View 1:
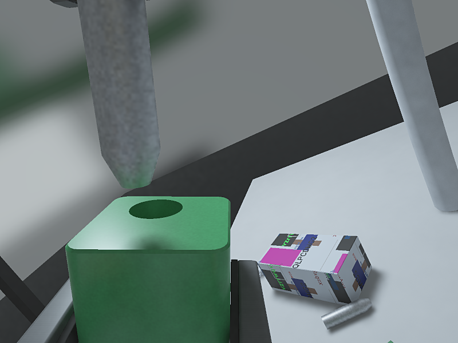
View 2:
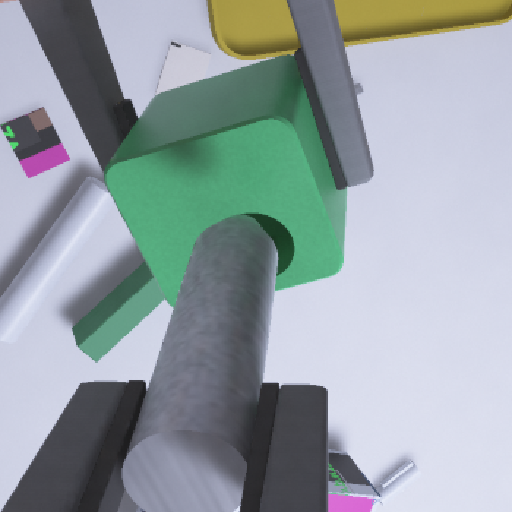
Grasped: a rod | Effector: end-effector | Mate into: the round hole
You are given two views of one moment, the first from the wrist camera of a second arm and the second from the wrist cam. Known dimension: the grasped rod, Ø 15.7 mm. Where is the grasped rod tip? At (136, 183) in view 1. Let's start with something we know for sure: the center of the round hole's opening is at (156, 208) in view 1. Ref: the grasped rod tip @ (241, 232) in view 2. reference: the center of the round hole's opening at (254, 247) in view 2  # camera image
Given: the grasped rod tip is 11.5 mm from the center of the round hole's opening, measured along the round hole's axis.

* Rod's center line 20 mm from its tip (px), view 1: (126, 113)
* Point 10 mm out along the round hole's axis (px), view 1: (154, 179)
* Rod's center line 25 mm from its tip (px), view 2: (224, 306)
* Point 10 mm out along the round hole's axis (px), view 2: (248, 273)
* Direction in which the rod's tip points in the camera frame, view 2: [-0.02, -0.44, 0.90]
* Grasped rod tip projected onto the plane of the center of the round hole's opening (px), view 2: (248, 204)
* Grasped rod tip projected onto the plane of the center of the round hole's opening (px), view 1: (139, 221)
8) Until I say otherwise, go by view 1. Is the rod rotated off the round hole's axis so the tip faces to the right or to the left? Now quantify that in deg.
3 degrees right
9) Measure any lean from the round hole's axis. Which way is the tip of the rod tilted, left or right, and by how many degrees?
Right, 3 degrees
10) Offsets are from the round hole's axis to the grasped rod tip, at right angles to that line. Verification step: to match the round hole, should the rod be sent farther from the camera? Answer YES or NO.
YES
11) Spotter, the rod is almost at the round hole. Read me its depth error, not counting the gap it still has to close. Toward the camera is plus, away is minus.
+9.1 mm
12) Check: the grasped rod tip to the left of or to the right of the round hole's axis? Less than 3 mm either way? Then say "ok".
Left
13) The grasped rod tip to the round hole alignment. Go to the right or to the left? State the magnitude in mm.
5.4 mm right
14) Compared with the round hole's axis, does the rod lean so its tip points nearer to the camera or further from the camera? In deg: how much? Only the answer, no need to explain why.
0 degrees
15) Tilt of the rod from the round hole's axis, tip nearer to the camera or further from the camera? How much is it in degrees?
0 degrees
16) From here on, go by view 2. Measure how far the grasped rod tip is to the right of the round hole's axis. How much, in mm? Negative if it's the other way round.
-3.4
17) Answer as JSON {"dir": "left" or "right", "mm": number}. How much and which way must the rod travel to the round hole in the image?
{"dir": "right", "mm": 3.4}
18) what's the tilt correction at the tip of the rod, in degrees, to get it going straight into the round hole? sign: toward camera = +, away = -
+2°
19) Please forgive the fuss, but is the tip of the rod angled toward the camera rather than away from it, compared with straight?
No
